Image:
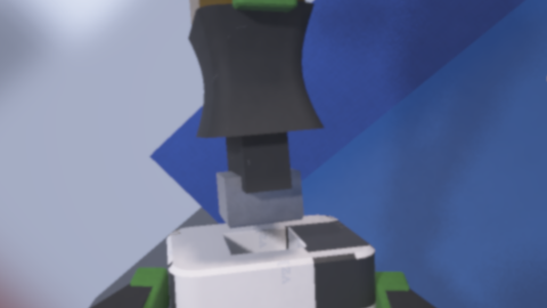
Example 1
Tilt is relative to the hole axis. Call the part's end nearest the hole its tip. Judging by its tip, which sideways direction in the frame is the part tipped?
Right
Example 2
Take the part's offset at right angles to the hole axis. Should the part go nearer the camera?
No
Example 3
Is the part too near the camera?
Yes
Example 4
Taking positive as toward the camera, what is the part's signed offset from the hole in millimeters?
+10.5 mm
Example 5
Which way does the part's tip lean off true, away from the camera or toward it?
Toward
